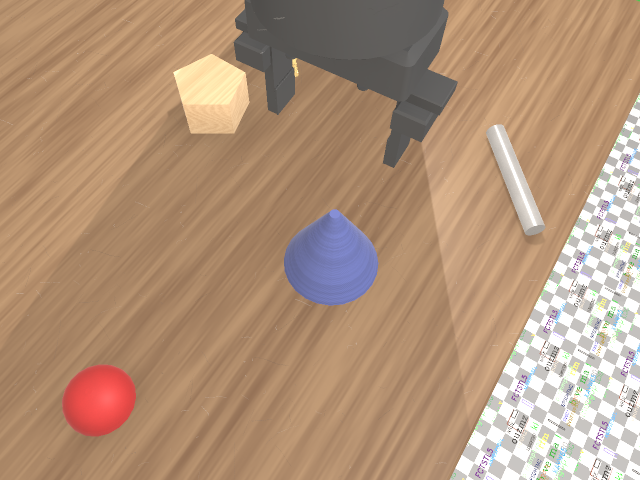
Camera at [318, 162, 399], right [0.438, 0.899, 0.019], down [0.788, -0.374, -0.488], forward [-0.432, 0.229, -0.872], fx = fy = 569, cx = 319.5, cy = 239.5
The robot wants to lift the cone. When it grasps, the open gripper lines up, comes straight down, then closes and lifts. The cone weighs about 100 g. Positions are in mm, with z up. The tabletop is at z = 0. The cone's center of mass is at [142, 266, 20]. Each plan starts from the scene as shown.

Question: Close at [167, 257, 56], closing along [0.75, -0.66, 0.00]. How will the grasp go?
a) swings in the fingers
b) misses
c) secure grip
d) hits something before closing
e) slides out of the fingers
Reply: d

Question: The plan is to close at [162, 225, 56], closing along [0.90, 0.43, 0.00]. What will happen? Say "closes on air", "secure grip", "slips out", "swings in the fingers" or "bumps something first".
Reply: closes on air
